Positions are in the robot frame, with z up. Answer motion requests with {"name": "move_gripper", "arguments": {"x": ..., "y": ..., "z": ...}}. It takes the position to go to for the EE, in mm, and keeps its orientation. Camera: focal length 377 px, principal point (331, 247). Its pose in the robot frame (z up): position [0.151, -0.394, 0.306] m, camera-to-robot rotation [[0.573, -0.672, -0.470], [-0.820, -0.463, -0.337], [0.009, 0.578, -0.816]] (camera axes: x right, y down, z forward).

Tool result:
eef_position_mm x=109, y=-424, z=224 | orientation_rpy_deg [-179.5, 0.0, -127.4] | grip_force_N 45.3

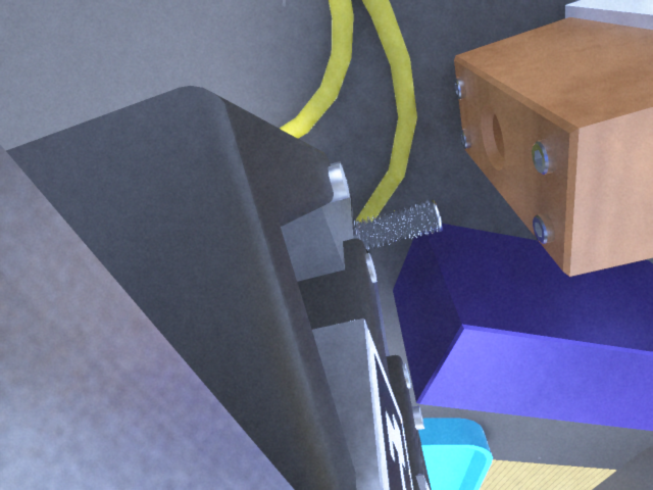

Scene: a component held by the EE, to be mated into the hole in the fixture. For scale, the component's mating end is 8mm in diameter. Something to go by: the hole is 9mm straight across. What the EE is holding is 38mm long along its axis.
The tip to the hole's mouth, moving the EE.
{"name": "move_gripper", "arguments": {"x": 128, "y": -418, "z": 228}}
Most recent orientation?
[-179.5, 0.0, -127.4]
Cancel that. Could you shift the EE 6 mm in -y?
{"name": "move_gripper", "arguments": {"x": 109, "y": -430, "z": 224}}
